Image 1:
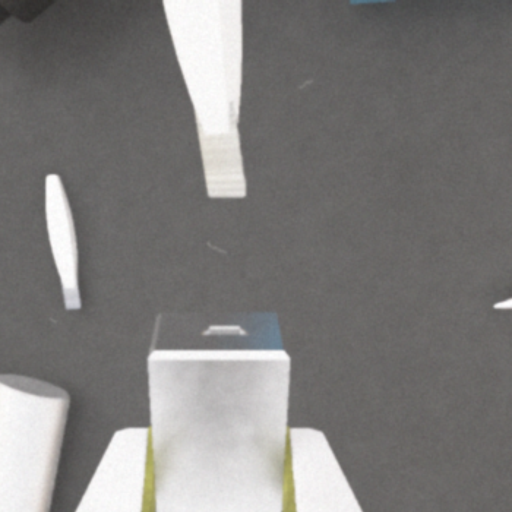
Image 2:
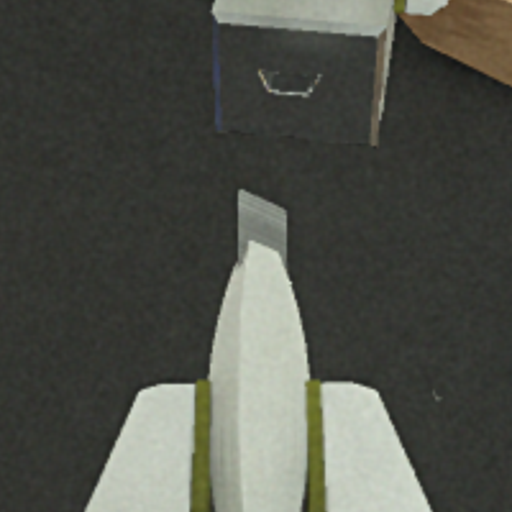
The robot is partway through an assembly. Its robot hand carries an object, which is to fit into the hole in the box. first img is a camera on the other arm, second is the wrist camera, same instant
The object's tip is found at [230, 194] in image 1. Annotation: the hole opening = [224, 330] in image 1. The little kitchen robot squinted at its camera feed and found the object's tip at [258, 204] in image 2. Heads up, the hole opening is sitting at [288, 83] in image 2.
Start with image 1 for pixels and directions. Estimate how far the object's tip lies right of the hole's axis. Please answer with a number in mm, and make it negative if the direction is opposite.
+0.6
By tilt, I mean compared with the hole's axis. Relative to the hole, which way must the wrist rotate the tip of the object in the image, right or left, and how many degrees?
Left, 8.9 degrees
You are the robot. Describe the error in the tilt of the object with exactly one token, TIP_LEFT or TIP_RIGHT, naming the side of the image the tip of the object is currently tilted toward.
TIP_RIGHT
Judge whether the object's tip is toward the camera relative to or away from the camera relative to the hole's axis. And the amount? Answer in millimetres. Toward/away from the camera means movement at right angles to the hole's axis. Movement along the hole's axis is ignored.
Away, 2.1 mm
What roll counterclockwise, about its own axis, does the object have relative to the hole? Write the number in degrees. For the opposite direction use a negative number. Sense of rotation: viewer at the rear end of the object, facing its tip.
-29.9
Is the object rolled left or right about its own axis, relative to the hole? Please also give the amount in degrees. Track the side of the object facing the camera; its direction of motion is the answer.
Left, 29.9°
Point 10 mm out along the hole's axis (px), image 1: [225, 252]
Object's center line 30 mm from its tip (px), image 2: [258, 455]
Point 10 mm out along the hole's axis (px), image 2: [274, 145]
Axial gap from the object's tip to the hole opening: 16.3 mm
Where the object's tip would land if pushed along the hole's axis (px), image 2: [282, 101]
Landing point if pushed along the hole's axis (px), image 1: [229, 324]
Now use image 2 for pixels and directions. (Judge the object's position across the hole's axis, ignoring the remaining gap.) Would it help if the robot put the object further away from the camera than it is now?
No
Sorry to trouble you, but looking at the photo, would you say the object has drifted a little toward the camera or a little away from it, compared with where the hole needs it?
away
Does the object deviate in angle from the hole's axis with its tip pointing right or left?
Left
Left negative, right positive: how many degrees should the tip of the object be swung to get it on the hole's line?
8.5°
